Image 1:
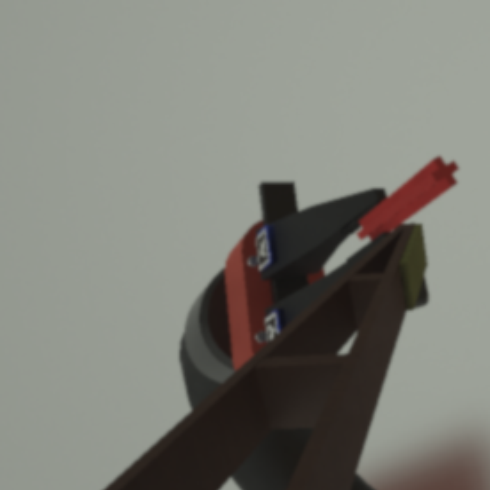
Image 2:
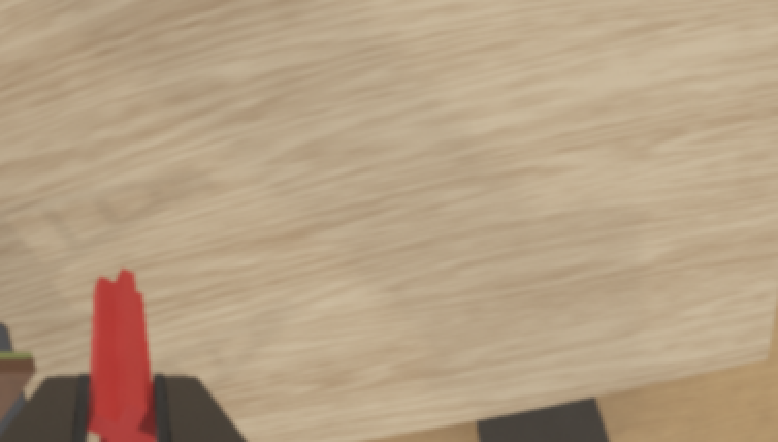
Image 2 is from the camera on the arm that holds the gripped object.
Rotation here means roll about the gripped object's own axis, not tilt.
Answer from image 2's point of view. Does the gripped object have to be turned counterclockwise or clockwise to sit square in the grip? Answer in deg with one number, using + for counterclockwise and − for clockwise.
24
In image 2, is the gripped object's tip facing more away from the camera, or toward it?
away
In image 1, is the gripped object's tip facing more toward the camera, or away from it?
toward
